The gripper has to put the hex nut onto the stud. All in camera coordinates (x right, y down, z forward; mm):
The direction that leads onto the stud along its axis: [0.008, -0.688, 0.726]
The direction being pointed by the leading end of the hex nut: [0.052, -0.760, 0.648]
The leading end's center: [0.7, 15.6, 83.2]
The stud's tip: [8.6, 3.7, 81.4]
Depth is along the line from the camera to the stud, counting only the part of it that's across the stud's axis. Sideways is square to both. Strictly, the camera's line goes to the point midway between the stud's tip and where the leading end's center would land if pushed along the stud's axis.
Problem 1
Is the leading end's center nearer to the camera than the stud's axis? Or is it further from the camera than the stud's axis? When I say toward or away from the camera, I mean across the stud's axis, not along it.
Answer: Further
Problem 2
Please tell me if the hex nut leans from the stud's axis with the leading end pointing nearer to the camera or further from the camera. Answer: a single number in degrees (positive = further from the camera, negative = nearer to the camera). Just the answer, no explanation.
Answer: -6
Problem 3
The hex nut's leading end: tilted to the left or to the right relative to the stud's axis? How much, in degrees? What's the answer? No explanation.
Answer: Right, 3°
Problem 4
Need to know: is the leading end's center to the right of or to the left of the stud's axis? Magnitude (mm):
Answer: Left, 8.5 mm
